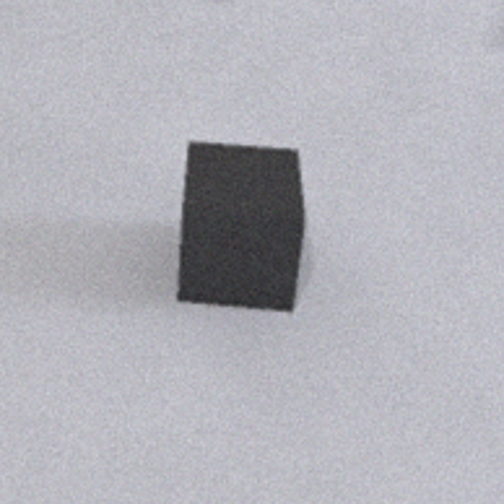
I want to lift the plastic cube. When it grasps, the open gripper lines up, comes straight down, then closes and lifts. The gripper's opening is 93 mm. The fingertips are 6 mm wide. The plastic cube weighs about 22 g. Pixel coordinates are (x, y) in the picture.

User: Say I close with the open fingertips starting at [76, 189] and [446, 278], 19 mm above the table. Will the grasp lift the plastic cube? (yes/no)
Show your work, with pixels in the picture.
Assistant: Way in: clear.
The fingers overlap it by 10 mm from their tips.
Width at the pads: 30 mm
Once gripped, the pads press on it about 15° from head-on.
Weight: about 22 g
Center of mass: [239, 223], 8 mm horizontally from the middle of where it's gripped
The pads can hold that.
Answer: yes
